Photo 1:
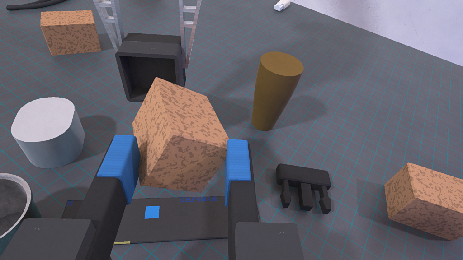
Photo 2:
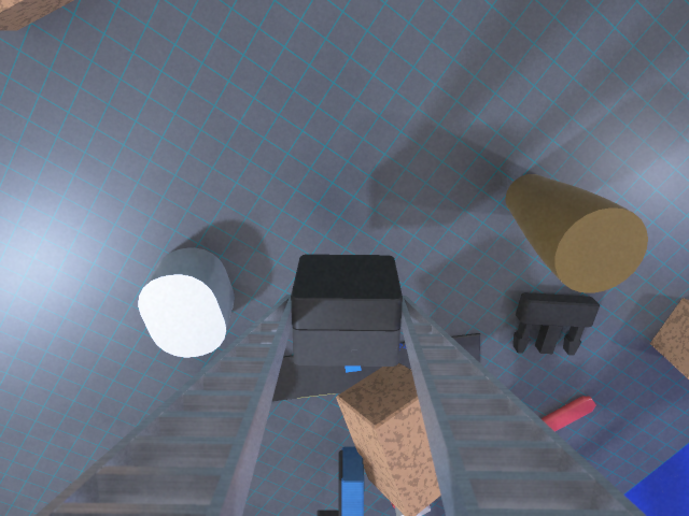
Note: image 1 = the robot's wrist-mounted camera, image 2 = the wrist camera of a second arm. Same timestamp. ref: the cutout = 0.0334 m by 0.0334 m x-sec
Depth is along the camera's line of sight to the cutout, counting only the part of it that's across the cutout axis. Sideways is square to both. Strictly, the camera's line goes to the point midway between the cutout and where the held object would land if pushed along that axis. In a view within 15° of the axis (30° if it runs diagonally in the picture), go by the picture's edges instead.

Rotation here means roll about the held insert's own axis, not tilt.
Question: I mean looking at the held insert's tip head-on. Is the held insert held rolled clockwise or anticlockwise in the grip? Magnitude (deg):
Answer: 30° anticlockwise

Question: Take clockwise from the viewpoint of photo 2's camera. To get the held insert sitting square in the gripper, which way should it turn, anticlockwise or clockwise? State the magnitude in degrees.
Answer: 30° clockwise

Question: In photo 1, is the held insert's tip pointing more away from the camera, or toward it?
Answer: away

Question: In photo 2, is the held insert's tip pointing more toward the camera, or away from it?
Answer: toward
